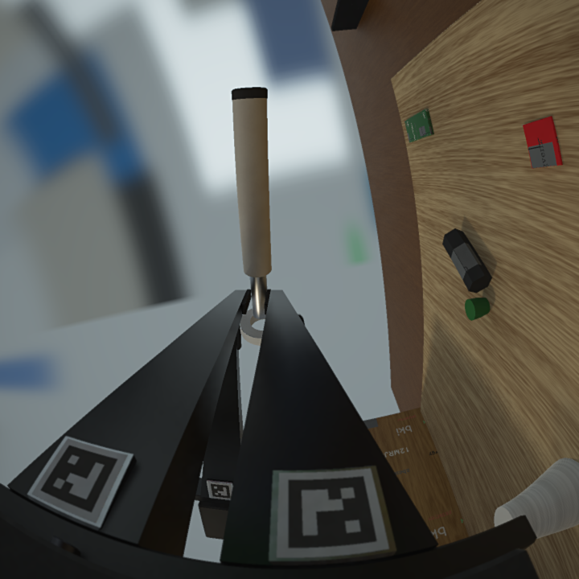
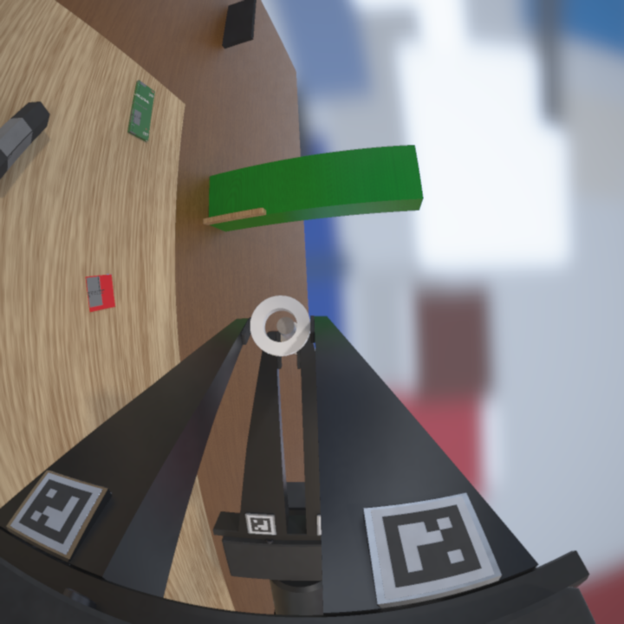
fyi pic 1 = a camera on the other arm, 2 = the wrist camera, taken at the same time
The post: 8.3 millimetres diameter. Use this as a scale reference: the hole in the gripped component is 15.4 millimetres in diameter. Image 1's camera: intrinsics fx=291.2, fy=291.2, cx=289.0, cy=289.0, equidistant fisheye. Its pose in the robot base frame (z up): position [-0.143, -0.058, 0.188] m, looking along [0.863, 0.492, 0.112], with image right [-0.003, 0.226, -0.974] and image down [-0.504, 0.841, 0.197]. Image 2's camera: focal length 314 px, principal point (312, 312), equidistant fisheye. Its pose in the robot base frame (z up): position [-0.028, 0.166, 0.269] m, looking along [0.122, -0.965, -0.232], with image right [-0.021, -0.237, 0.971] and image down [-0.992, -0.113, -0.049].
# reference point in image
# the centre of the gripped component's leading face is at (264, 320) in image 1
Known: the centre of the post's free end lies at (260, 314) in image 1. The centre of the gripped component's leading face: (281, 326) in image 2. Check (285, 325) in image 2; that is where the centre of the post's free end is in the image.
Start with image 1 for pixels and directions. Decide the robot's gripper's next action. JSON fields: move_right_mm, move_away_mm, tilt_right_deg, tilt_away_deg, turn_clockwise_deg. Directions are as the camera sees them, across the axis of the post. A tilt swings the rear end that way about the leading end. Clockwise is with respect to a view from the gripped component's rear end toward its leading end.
{"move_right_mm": -1.5, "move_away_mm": 1.4, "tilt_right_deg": 0, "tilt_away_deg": 0, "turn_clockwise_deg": 0}
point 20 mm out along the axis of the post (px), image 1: (263, 340)
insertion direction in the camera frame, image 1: [0.00, -0.82, -0.57]
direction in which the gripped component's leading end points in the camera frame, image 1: [0.00, -0.82, -0.58]
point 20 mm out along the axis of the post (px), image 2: (280, 317)
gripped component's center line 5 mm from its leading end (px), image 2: (280, 325)
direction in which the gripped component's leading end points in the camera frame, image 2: [0.01, 0.21, 0.98]
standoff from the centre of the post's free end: 3.7 mm
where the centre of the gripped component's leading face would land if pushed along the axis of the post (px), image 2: (282, 328)
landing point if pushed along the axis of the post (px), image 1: (263, 315)
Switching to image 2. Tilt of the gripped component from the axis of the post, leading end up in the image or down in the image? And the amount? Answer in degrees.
0°
